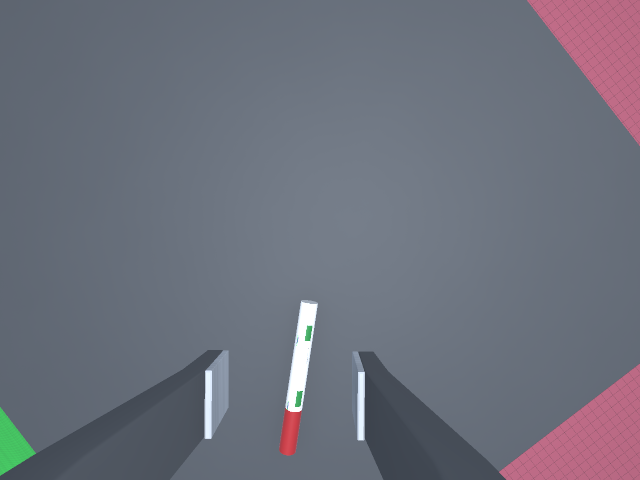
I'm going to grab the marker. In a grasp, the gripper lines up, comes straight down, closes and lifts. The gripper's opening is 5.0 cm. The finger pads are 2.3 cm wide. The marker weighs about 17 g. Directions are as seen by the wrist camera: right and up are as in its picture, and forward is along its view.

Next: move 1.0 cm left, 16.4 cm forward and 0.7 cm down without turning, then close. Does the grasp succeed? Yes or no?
No
